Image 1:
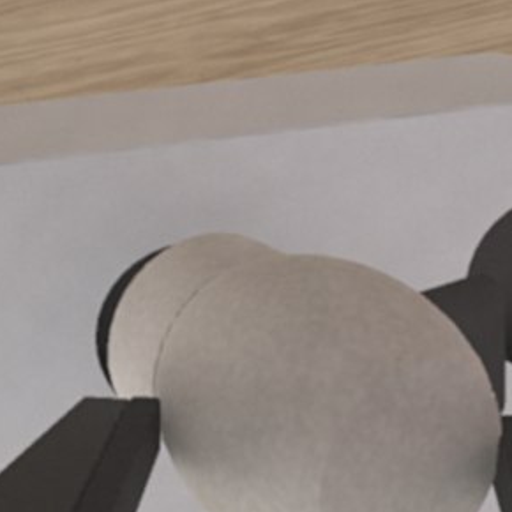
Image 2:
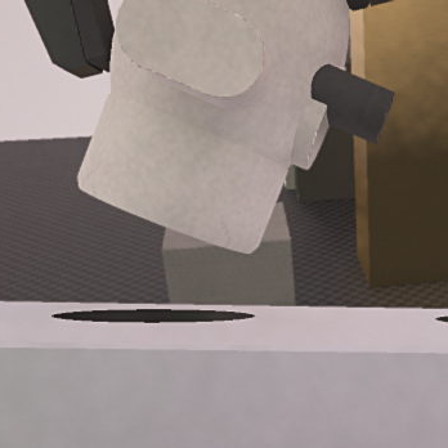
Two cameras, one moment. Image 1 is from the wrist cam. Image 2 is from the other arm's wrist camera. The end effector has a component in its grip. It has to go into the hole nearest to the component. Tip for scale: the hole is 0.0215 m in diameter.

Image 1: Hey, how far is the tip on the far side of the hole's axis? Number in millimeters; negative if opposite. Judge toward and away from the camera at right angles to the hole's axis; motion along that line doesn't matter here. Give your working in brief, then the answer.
Image 1: tip at (204, 334), hole at (195, 336)
Image 2: tip at (168, 220), hole at (157, 315)
Let g be the gap along the axis, d the offset away from image 1's camera, and s the offset to the right in image 1
s ≈ 1.0 mm
In image 1 it looks 0.1 mm out along the axis: 0.36 g + 0.93 d - 0.01 s = 0.1
In image 2 it looks 10.9 mm out along the axis: 1.0 g - 0.07 d = 10.9
Solving: g = 10.6 mm, d = -4.0 mm
Final answer: -4.0

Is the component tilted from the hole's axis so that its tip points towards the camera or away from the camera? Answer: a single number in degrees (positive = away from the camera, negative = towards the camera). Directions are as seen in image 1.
-6

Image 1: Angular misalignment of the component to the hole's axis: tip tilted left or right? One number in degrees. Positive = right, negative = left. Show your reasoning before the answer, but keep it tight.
Tip at (204, 334)
30 mm back along its center line: (389, 452)
If it were straight, that would be at (252, 477)
The difference has a component of 140.6 px right
At about 13.56 px/mm, that's 140.6 / 13.56 = 10.4 mm
Its back end leans asin(10.4 / 30) = 20° that way, so its tip points left
Final answer: -20

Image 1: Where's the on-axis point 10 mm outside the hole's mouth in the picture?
(205, 370)

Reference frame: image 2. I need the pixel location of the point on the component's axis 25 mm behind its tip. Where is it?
(247, 15)

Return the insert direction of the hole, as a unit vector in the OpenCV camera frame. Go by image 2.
[-0.02, 1.00, 0.06]

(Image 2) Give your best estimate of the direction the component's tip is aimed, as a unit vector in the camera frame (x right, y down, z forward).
[-0.38, 0.92, 0.06]

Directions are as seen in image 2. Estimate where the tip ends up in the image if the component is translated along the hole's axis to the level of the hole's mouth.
(167, 312)

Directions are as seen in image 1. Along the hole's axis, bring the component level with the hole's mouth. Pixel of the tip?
(193, 300)

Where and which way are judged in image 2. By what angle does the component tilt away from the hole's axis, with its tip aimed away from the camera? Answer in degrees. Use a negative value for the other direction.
7
